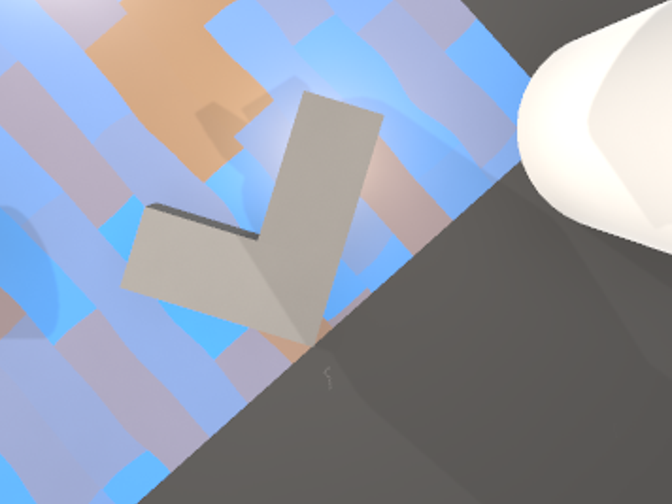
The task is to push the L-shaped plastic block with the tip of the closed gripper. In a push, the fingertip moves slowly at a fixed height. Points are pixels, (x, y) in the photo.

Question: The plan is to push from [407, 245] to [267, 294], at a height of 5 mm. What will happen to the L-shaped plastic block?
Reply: It slides, and turns clockwise by about 25° (seen from above).
